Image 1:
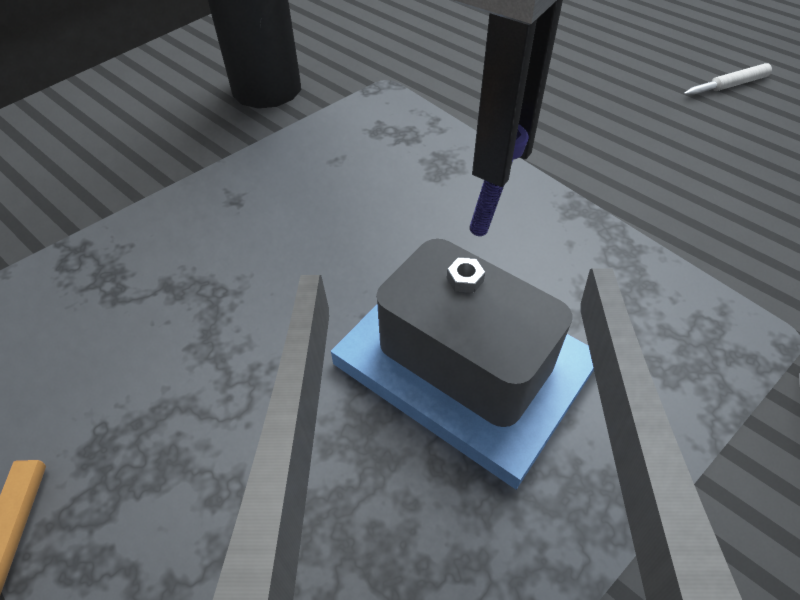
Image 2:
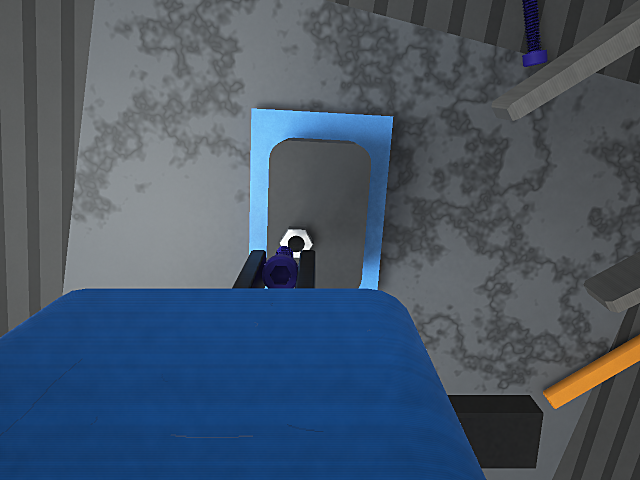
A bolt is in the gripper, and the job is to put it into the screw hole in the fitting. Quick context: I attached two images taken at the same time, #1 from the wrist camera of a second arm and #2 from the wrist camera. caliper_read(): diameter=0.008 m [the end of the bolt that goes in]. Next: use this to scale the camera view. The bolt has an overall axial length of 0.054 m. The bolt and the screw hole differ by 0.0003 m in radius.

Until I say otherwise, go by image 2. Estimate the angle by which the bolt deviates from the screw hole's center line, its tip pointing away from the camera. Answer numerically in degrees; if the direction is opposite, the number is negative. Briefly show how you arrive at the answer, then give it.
If it were straight, the bolt would be seen about 17° from end-on
It's seen about 8° from end-on
Its back end leans 17 - 8 = 9° closer to the camera, so its tip points farther from the camera
So: 9
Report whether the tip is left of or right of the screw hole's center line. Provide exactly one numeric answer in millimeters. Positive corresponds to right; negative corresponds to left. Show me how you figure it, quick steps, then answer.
Tip at (284, 254), screw hole at (296, 244)
Gap along the axis ≈ 23.0 mm
Pushed straight in, it lands at (288, 241)
Its miss has a component of 8.5 px left
Scale that way ≈ 2.03 px/mm
Offset = 8.5 / 2.03 = 4.2 mm
So: -4.2
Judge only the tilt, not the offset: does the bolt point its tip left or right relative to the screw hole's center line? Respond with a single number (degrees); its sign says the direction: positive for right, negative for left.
-1
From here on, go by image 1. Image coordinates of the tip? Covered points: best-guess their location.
(478, 229)
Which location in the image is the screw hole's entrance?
(466, 270)
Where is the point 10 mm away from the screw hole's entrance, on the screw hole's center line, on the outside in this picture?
(468, 254)
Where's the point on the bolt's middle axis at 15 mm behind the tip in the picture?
(486, 206)
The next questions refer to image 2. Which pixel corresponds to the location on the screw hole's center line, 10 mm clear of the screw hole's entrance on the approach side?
(295, 249)
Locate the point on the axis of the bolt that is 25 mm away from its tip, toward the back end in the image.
(283, 262)
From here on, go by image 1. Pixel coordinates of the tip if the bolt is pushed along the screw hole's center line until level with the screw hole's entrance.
(473, 265)
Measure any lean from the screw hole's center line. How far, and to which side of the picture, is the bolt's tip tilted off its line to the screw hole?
7° to the left
